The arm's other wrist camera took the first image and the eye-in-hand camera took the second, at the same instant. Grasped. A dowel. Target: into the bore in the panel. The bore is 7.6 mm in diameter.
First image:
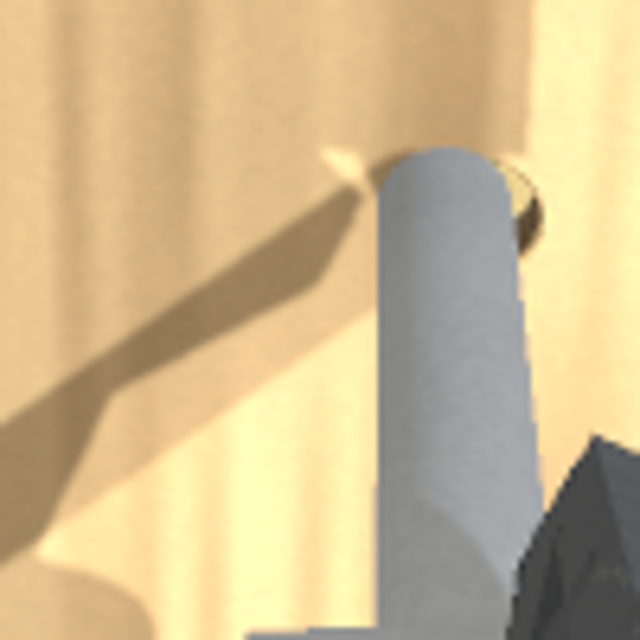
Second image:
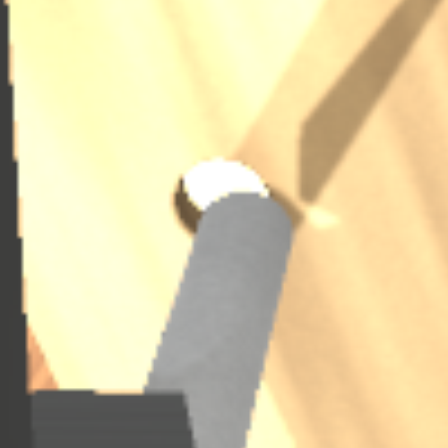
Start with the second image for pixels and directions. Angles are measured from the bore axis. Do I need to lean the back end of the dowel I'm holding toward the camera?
Yes.

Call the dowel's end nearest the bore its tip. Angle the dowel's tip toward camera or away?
away

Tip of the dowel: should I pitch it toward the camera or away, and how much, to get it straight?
Away, 2.1°

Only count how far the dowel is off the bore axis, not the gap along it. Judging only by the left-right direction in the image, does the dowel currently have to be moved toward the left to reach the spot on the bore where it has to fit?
Yes

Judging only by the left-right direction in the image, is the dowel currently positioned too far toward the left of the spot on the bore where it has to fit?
No

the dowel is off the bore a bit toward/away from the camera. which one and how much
away, 0.6 mm

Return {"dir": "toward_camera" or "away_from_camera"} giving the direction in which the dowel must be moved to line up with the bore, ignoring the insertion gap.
{"dir": "toward_camera"}
